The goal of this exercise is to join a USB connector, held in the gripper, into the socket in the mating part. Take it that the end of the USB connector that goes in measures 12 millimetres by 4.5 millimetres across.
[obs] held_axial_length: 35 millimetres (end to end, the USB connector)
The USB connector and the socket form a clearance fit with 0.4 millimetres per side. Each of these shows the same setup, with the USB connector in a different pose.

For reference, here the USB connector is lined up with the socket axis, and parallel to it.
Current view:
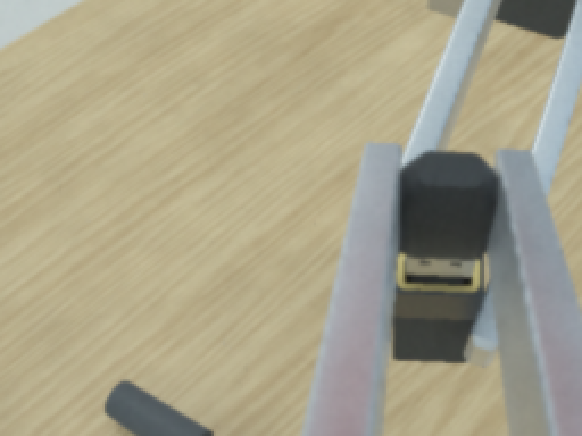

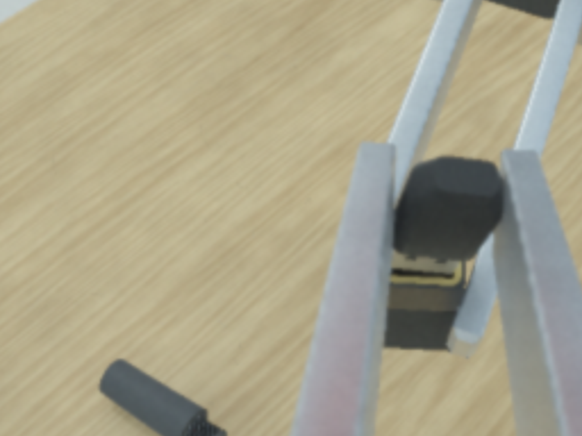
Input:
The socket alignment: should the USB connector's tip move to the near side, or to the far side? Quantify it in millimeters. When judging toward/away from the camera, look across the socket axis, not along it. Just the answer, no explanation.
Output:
0 mm
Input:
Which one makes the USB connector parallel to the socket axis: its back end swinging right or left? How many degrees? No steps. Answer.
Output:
10 degrees left
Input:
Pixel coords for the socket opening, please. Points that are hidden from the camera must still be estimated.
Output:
[419, 264]
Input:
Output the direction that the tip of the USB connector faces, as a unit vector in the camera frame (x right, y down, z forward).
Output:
[-0.17, 0.45, 0.88]
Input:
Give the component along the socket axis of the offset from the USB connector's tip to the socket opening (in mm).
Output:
2

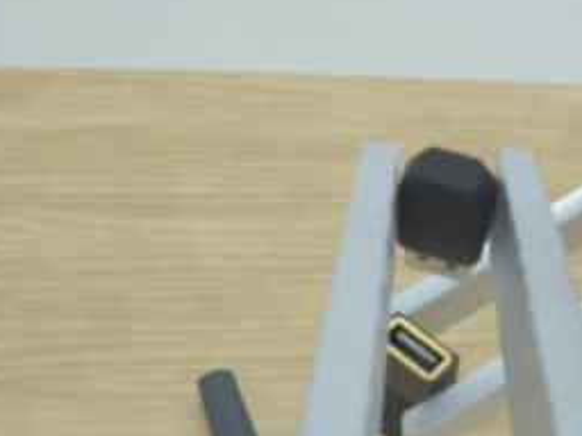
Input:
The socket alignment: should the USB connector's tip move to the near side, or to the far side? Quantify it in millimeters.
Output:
4 mm to the near side
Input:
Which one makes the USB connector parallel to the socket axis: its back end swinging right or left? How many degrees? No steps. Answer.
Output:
0 degrees
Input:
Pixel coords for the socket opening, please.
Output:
[413, 348]
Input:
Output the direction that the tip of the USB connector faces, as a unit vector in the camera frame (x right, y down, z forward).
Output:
[-0.01, 0.50, 0.86]
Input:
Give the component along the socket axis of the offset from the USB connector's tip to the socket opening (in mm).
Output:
24

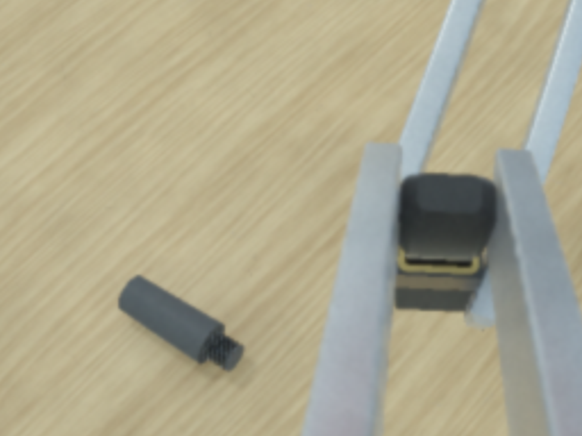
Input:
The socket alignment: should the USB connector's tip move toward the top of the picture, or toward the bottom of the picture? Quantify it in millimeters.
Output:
0 mm
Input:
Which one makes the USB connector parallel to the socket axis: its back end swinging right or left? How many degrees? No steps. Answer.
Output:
0 degrees
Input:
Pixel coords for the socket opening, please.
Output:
[438, 252]
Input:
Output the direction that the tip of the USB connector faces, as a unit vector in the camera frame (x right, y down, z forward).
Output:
[0.00, 0.33, 0.95]
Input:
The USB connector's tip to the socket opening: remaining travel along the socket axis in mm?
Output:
Can't tell exactly when looking along the axis: roughly 0 to 15 mm. A look from the side would settle it.

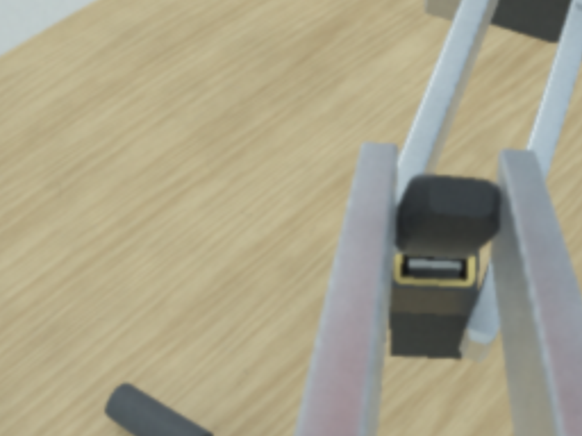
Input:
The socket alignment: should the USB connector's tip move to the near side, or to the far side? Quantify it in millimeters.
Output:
1 mm to the near side
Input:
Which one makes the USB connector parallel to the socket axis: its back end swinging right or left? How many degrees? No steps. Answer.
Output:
7 degrees left
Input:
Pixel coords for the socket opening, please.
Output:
[434, 266]
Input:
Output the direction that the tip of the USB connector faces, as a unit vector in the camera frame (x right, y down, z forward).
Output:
[-0.12, 0.30, 0.95]
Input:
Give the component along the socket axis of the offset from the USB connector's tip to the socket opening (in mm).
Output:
6

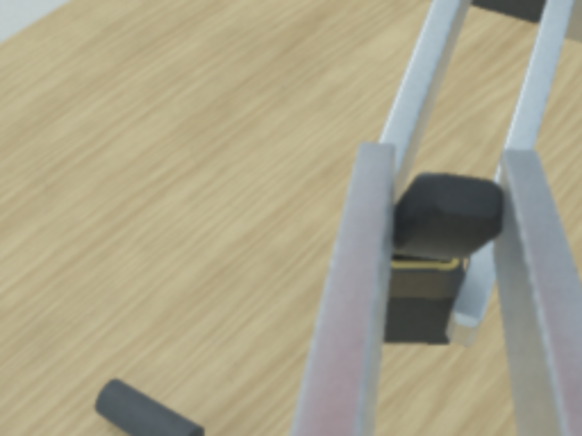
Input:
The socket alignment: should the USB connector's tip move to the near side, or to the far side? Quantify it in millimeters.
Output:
0 mm
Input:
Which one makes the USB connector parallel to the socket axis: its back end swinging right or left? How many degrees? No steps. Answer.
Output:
11 degrees left
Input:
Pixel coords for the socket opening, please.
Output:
[417, 249]
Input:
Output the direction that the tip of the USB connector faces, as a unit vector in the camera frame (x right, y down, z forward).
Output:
[-0.19, 0.30, 0.94]
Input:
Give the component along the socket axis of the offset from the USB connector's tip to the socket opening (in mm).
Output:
2

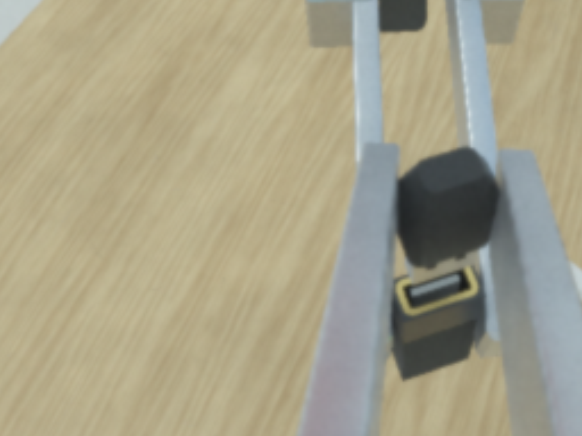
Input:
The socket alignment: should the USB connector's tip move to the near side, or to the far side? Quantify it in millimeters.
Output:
0 mm
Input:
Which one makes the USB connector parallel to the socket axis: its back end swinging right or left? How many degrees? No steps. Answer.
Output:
0 degrees
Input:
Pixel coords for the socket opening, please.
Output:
[437, 287]
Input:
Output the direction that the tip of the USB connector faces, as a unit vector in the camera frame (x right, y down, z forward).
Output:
[-0.01, 0.50, 0.86]
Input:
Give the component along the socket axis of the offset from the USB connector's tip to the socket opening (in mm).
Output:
11

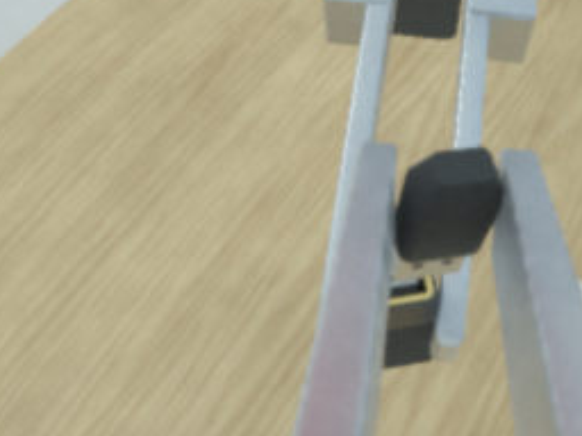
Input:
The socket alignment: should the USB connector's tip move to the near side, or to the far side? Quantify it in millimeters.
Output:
3 mm to the far side
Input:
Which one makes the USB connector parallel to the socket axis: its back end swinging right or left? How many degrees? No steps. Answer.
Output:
8 degrees left
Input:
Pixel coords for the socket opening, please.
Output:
[394, 286]
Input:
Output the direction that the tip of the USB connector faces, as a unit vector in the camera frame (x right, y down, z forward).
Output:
[-0.14, 0.52, 0.84]
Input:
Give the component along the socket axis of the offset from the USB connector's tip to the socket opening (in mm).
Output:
18
